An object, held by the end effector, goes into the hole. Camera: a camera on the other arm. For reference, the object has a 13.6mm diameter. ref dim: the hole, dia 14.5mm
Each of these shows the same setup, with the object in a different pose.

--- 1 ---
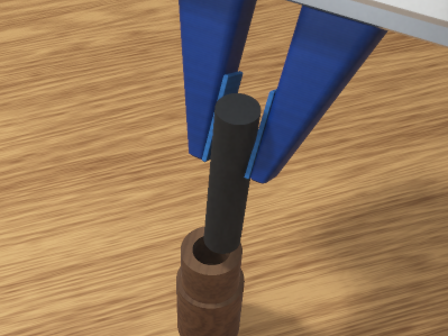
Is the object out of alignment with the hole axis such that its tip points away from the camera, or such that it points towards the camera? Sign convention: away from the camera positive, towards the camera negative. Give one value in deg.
0

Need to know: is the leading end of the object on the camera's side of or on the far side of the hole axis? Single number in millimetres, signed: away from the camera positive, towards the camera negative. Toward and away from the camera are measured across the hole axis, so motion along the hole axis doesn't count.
-1.7

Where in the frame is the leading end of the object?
x=222, y=238

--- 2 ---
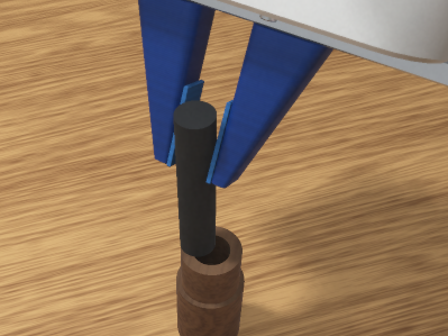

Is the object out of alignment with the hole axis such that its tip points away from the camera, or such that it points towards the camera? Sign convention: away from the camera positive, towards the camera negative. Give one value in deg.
-2

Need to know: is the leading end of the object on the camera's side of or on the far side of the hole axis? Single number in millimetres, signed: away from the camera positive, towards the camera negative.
2.9

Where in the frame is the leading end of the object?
x=197, y=242

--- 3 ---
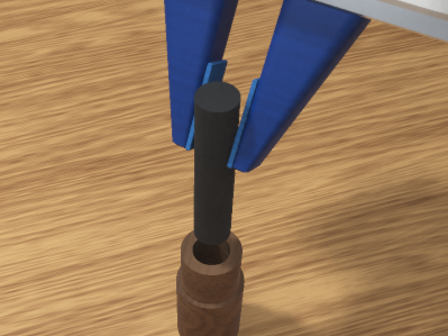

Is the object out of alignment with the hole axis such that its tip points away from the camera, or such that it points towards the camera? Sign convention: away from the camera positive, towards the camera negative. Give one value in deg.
0

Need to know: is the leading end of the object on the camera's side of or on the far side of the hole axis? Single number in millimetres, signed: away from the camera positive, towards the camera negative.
0.0

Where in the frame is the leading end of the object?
x=212, y=230

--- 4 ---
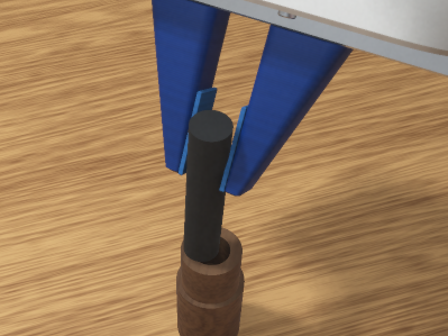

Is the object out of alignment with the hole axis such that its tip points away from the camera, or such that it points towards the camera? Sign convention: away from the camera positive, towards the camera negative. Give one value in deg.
1

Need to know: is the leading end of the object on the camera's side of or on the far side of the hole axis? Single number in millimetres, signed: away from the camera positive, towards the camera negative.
-0.6

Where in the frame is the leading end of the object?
x=201, y=247

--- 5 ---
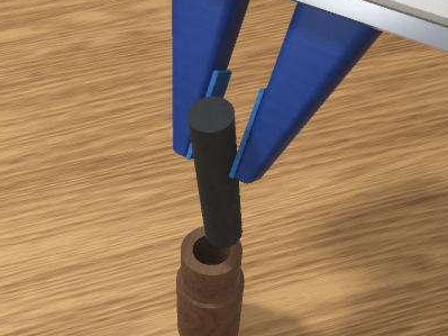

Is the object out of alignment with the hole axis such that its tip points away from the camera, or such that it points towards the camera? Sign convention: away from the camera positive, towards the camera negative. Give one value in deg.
6

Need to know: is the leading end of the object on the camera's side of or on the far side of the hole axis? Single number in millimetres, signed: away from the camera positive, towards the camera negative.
-1.2

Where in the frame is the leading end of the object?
x=223, y=231

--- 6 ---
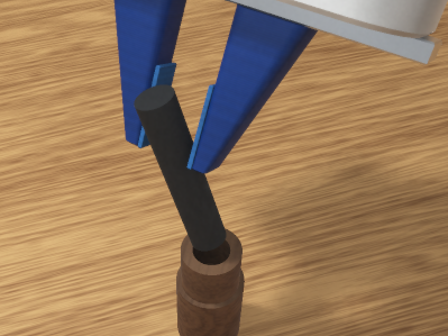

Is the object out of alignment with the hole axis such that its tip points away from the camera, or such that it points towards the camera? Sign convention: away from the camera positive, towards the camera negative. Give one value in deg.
-9

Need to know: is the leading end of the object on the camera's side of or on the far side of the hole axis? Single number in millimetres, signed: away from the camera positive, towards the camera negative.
1.1

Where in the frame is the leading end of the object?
x=208, y=238

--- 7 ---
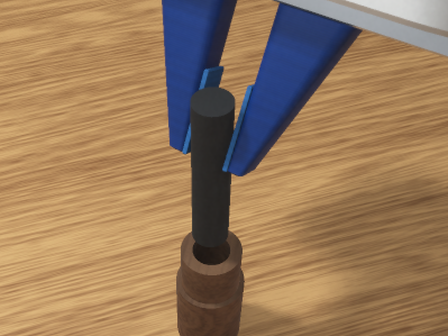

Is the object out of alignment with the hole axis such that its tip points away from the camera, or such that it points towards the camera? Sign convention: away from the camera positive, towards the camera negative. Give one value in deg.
-1

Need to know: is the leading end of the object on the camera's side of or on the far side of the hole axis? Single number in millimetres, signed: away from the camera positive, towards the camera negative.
2.4

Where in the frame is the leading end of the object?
x=210, y=232

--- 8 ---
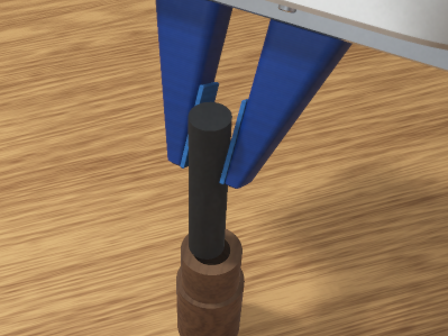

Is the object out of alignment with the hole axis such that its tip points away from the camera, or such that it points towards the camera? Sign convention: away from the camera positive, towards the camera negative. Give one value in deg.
-2

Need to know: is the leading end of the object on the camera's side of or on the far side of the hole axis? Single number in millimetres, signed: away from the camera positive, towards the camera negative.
1.3

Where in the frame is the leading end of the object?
x=206, y=245
